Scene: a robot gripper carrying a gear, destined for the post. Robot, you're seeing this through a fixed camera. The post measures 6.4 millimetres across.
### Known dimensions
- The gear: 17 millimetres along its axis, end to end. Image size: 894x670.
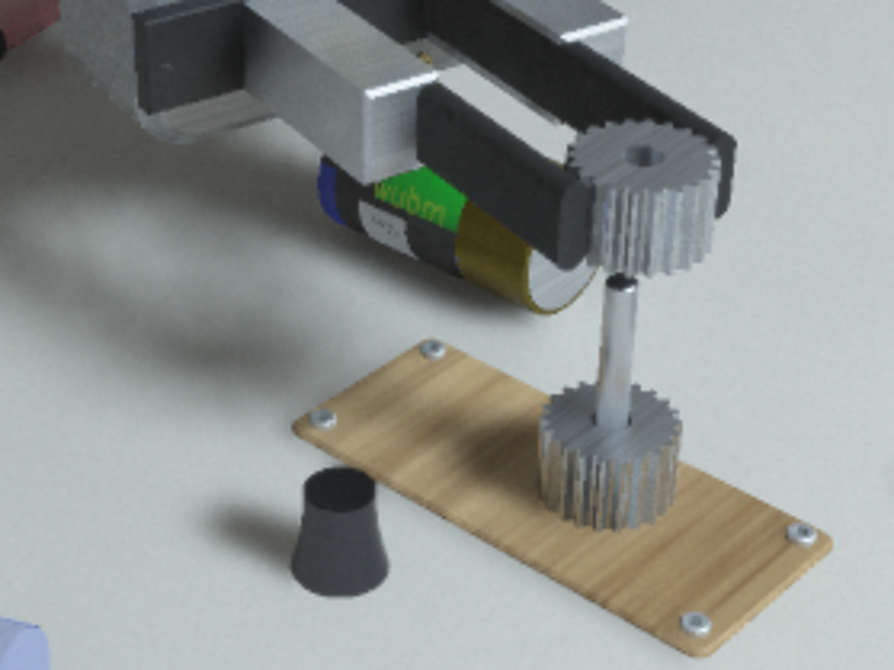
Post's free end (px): (622, 280)
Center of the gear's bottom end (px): (636, 238)
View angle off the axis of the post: 58°
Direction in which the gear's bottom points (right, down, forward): [0.01, 0.84, 0.54]

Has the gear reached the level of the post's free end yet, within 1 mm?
No
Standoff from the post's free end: 10.8 mm
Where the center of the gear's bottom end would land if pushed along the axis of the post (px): (631, 288)

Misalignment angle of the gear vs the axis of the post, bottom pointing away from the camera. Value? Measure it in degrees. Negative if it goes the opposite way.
0

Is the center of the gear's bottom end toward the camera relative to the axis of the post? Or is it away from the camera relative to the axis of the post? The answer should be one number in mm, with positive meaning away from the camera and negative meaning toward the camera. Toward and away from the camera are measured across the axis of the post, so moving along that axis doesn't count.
-2.5
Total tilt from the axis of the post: 0°
